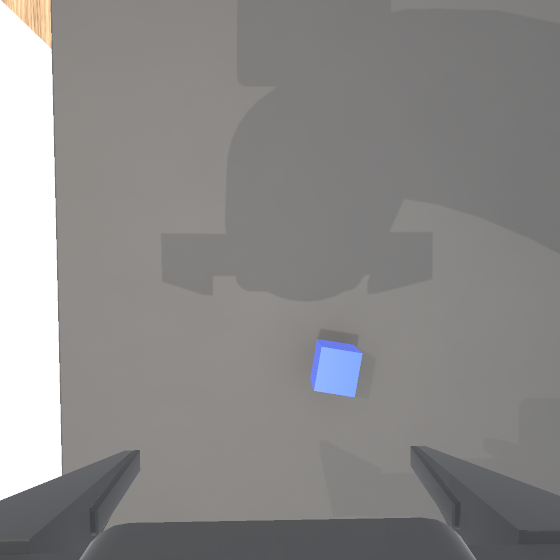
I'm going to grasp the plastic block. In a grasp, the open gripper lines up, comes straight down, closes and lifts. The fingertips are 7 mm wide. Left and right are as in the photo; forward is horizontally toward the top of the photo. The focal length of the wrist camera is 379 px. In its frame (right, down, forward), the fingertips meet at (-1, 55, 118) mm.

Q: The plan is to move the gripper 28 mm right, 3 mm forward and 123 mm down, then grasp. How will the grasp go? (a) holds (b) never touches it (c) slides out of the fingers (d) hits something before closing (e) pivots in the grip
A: a

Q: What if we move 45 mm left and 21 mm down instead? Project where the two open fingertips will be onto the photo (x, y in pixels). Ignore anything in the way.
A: (36, 431) and (267, 427)

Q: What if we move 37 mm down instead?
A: (172, 412) and (377, 409)

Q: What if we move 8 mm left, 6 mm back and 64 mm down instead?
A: (171, 403) and (346, 401)
